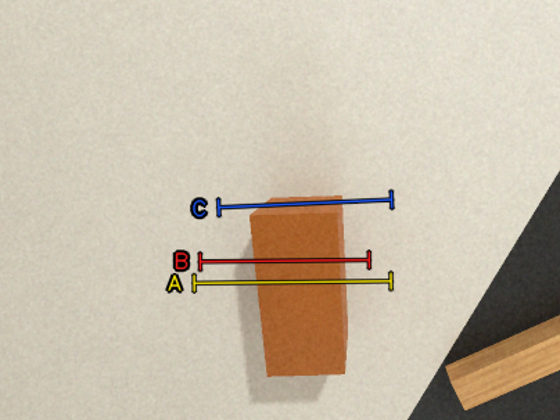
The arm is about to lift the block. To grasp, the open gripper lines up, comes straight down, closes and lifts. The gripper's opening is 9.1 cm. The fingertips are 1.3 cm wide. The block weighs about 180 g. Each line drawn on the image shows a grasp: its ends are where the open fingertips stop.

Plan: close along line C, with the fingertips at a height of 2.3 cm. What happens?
It's held firmly, and lifts cleanly.
